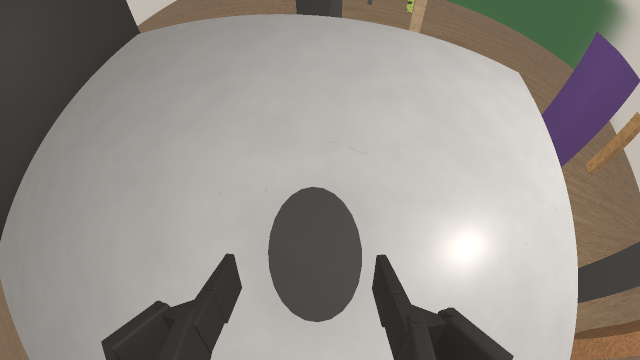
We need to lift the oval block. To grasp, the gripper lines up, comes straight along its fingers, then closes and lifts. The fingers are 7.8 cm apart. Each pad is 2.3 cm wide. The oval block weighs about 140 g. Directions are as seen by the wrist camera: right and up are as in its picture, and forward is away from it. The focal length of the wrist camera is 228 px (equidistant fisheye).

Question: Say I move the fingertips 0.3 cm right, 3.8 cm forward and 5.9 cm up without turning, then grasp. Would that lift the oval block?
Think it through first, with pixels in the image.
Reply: Open fingertips: (256, 172) and (367, 170)
Their height above the table: 5.2 cm
Way in: clear.
Between the pads: nothing. They close 1.9 cm to the side of it.
Answer: No

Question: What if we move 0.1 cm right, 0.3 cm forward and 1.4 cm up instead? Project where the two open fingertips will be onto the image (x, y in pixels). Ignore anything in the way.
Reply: (240, 247) and (376, 247)

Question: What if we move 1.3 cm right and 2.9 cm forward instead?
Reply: (270, 257) and (382, 255)
